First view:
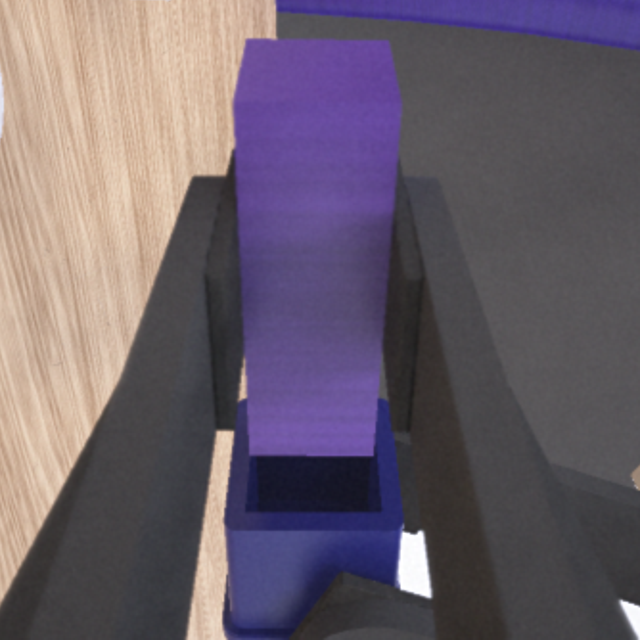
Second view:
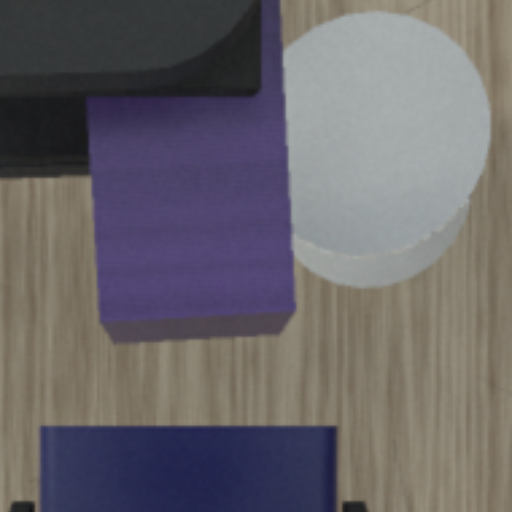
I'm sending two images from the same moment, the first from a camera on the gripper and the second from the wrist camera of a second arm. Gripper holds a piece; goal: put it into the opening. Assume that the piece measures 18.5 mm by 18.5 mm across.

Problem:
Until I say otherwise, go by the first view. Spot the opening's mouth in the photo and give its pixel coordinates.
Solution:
(313, 457)

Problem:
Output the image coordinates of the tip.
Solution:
(311, 407)

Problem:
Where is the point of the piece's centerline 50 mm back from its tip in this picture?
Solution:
(316, 130)

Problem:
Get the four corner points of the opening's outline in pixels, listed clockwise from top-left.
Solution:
(254, 410), (373, 410), (382, 513), (244, 512)

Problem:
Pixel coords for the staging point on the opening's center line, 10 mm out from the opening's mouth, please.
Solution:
(314, 413)

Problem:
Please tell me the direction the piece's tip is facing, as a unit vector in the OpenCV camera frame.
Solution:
[-0.02, 0.85, 0.53]

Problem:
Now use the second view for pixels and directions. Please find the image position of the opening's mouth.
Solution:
(188, 431)

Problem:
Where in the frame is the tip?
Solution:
(197, 329)

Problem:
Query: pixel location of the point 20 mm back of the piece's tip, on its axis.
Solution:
(186, 131)

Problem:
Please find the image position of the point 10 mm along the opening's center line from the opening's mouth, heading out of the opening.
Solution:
(188, 333)

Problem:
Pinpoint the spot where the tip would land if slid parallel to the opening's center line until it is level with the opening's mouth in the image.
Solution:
(197, 431)

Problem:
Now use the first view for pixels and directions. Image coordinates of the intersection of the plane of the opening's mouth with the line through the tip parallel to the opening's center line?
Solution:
(311, 453)

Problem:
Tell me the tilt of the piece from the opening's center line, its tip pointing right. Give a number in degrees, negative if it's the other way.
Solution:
-0.4

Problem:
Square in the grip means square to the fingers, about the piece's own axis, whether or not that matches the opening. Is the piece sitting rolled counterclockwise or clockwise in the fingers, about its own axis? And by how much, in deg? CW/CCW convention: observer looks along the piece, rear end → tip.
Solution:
0.0°

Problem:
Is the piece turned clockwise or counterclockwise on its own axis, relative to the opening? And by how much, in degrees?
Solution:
clockwise, 0.1°

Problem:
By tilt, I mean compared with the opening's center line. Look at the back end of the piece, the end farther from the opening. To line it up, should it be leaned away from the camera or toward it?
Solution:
Away
